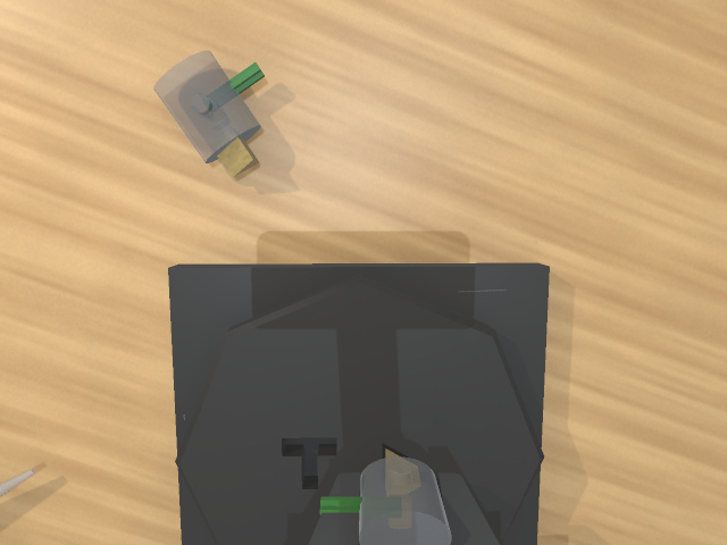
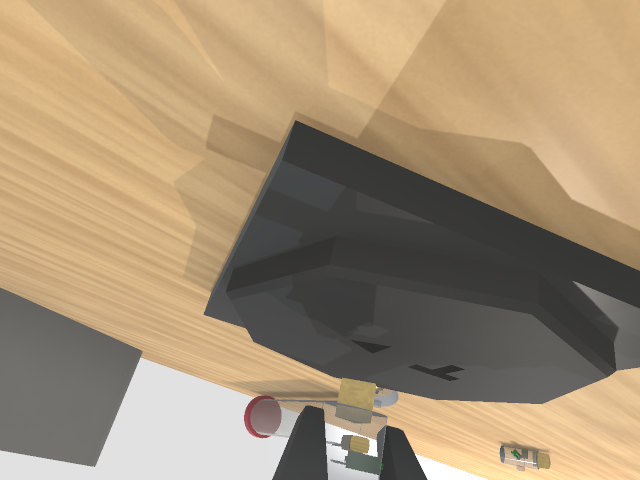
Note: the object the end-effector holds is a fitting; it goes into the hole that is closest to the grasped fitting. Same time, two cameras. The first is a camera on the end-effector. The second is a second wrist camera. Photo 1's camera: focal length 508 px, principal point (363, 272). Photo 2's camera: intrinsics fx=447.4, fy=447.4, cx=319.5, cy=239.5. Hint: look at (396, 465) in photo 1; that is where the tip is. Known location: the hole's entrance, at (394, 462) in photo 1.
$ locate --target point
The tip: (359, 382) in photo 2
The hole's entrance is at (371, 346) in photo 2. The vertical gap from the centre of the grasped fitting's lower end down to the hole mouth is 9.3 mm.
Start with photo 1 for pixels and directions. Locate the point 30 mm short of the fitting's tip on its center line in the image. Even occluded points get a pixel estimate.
(405, 537)
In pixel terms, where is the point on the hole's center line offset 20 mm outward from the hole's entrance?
(401, 504)
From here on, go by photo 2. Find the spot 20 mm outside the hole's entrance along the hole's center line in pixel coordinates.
(358, 422)
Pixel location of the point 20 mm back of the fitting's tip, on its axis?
(347, 461)
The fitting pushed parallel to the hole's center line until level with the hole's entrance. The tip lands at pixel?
(365, 349)
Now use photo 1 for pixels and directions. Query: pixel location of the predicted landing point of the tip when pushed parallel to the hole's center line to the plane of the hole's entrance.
(393, 448)
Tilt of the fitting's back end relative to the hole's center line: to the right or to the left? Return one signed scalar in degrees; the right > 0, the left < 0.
-1
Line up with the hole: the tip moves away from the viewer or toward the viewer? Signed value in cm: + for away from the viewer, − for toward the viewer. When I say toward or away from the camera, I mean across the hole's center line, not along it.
0.4
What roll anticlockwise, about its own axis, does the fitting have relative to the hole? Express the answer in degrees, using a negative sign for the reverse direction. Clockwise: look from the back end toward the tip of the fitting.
0
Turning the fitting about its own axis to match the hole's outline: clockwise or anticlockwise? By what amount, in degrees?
0°
